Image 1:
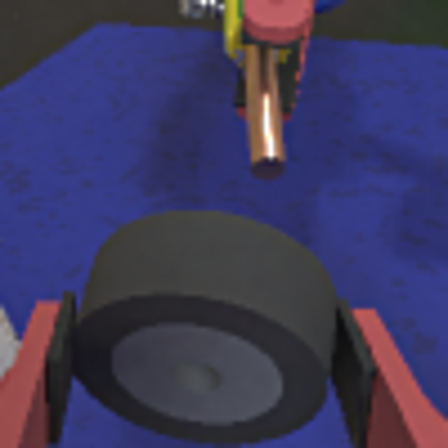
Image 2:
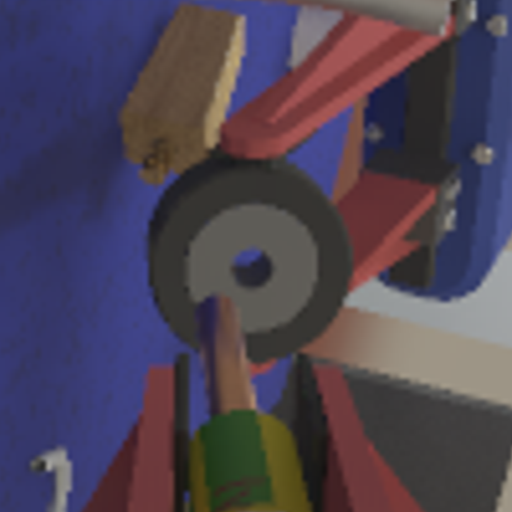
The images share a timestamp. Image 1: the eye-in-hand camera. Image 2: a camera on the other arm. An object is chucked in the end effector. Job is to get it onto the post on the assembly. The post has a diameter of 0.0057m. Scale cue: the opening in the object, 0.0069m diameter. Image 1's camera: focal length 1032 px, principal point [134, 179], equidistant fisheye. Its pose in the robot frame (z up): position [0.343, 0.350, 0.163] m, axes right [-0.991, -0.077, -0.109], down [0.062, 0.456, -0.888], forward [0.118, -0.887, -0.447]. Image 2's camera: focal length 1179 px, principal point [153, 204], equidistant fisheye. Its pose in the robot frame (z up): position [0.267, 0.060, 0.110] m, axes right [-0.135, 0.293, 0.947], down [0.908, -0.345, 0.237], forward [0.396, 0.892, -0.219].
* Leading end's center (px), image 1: [214, 291]
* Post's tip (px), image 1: [268, 168]
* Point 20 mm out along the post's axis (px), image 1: [274, 263]
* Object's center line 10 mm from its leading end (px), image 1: [201, 350]
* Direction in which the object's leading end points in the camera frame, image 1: [0.21, -0.70, 0.68]
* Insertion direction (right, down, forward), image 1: [0.04, -0.72, 0.69]
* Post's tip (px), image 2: [216, 313]
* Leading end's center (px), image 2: [252, 269]
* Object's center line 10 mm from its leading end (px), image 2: [245, 252]
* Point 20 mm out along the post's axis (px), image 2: [204, 248]
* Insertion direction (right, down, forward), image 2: [0.04, 0.40, -0.91]
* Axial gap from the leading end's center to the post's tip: 32.3 mm
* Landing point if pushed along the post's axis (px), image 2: [278, 374]
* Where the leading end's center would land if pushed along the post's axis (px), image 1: [210, 127]
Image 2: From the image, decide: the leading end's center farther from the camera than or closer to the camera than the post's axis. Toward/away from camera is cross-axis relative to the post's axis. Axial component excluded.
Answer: Farther
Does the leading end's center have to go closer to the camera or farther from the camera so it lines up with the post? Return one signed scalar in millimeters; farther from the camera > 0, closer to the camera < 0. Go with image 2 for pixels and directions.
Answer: -11.7
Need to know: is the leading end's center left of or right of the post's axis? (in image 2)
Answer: Right
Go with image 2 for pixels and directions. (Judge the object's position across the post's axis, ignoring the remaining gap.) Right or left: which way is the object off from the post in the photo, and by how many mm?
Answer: Right, 6.6 mm
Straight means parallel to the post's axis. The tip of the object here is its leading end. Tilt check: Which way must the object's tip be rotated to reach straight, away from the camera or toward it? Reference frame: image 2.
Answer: The tip must be rotated 10° away from the camera.
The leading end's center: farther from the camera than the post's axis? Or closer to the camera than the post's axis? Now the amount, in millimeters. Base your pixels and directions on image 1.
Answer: Closer, 10.0 mm
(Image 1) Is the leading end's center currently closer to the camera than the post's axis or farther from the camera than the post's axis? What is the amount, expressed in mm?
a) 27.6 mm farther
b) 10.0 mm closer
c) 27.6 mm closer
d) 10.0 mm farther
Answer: b
